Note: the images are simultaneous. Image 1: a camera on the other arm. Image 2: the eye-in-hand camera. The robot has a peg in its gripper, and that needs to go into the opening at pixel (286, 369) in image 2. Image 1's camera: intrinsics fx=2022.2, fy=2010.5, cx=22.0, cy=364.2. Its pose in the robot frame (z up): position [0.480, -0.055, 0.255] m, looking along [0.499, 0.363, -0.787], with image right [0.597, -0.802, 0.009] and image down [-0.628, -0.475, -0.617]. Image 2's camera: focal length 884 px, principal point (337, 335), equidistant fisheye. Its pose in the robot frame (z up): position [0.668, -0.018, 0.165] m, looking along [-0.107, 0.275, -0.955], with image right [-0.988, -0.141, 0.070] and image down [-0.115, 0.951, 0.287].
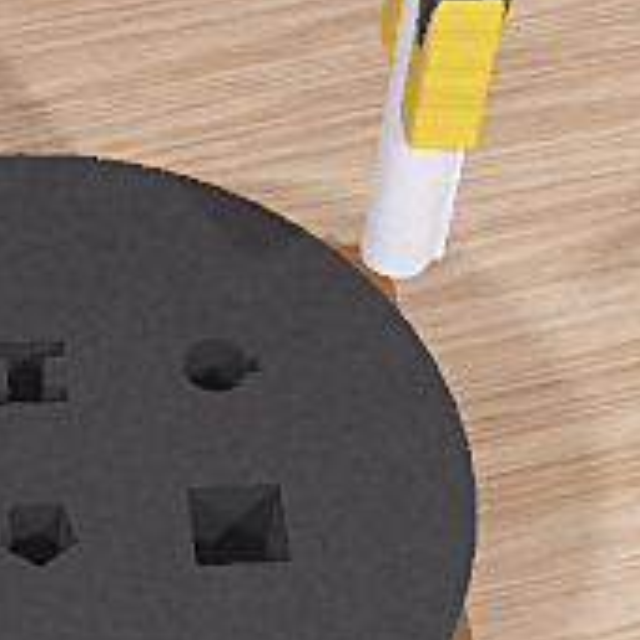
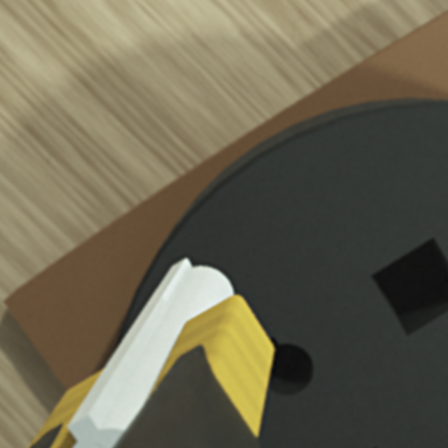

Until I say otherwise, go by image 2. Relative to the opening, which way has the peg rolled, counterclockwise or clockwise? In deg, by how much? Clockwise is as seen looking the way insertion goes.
clockwise, 2°
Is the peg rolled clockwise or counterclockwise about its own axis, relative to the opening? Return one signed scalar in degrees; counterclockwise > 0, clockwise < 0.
-2
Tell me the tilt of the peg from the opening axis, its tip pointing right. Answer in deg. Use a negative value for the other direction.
4
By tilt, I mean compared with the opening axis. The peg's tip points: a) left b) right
b
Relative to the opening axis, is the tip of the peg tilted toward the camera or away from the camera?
toward
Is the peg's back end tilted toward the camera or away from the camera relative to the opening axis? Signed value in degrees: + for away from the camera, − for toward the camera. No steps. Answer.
3
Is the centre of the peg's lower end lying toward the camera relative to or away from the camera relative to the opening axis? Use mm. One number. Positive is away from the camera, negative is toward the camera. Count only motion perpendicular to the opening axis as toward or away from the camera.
-19
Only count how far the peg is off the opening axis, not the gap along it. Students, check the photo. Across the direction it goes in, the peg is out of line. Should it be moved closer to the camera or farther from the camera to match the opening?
Farther
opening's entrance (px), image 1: (215, 365)
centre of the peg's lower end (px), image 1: (395, 253)
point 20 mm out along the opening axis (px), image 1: (226, 284)
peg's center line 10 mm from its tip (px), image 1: (404, 204)
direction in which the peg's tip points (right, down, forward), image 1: [0.00, 0.68, 0.73]
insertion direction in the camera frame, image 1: [-0.01, 0.62, 0.79]
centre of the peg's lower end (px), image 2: (202, 297)
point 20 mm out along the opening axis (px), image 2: (288, 407)
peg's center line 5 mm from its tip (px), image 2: (197, 307)
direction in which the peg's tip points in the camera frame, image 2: [0.00, -0.33, 0.94]
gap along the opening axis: 25 mm
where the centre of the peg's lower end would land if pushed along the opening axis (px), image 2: (212, 264)
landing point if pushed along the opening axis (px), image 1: (370, 356)
